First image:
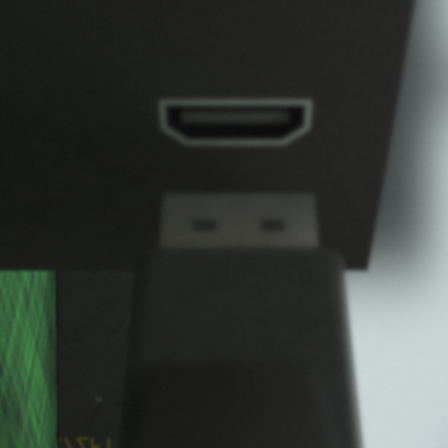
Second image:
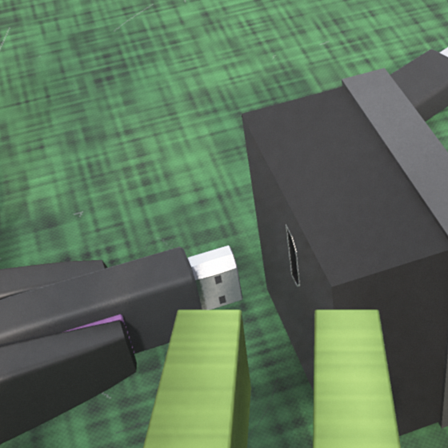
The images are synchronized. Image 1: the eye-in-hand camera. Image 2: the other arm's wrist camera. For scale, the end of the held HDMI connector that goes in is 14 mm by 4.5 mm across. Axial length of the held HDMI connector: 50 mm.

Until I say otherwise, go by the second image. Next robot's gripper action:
It's lined up and straight, so push it straight in.
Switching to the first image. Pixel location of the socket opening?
(235, 122)
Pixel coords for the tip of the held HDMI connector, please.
(238, 208)
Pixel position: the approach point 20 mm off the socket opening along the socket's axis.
(236, 270)
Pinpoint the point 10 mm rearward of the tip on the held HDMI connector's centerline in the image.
(239, 290)
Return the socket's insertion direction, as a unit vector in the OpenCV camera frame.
[0.00, -0.75, 0.66]
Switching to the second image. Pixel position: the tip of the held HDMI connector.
(237, 276)
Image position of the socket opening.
(293, 259)
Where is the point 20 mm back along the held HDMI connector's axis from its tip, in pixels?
(142, 305)
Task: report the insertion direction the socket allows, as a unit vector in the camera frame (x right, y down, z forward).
[0.93, -0.29, 0.21]
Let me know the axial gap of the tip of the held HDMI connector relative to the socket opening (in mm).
12.3
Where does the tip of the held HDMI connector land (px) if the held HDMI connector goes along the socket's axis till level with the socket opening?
(293, 258)
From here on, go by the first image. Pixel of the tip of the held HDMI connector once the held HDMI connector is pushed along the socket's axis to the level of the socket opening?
(237, 122)
